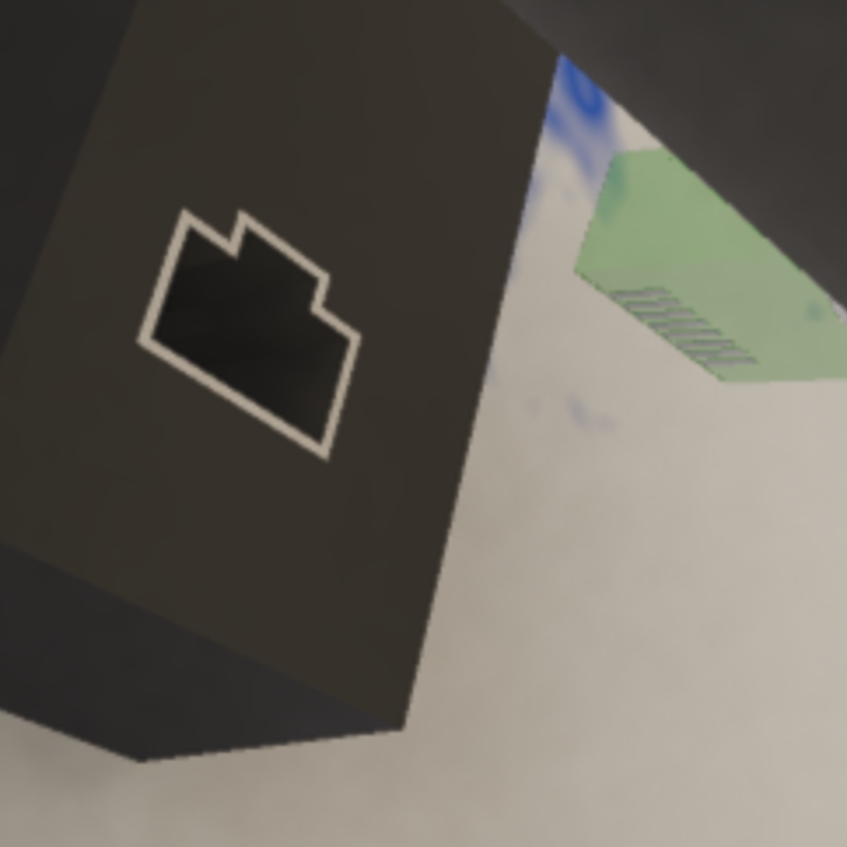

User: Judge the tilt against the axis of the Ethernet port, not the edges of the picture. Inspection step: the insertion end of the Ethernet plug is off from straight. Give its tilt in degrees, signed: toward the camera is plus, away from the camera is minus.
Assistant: -10°
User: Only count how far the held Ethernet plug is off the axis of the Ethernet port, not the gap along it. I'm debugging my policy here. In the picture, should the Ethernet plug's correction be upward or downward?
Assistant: Upward
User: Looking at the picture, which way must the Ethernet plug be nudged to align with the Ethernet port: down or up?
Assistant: Up
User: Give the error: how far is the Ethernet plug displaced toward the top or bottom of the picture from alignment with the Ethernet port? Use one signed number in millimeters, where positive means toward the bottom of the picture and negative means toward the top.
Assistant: +0.9 mm
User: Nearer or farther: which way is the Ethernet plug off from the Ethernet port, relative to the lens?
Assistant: Nearer
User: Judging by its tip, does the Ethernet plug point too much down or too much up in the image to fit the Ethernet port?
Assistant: up
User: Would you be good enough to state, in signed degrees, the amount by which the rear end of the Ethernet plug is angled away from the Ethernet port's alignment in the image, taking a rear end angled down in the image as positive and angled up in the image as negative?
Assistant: +6°
